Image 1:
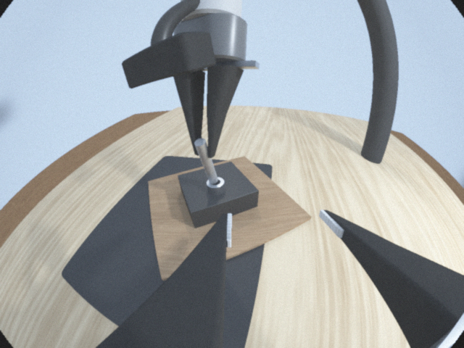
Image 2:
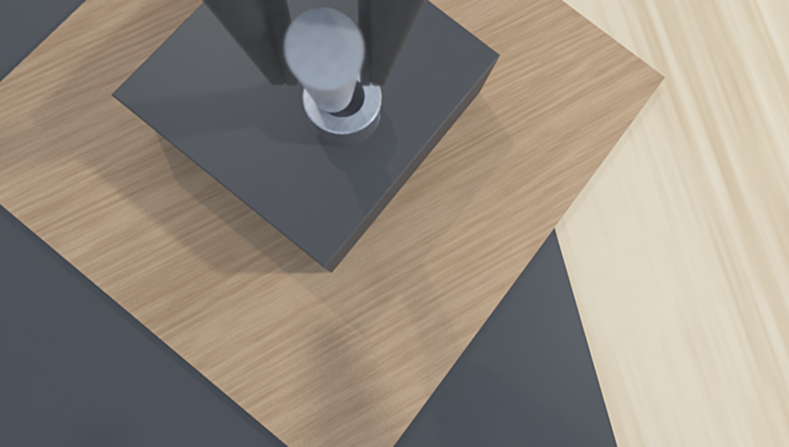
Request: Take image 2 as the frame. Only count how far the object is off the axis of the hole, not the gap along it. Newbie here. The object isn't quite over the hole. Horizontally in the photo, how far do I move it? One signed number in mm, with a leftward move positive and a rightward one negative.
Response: -2.7 mm
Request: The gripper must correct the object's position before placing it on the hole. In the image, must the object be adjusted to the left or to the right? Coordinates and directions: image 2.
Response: To the right
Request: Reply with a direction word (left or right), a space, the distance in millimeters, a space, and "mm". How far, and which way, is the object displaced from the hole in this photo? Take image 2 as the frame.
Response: left 2.7 mm
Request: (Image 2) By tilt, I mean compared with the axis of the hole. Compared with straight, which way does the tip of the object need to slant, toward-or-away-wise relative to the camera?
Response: Toward the camera
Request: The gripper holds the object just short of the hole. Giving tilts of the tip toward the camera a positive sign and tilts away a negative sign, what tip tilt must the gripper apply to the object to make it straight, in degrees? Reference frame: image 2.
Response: +20°
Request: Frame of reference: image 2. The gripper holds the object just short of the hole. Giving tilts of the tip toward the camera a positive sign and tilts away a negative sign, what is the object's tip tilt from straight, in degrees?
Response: -20°
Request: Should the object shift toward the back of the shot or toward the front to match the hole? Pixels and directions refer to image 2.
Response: Toward the front
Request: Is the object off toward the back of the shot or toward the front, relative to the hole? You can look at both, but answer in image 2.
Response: Toward the back
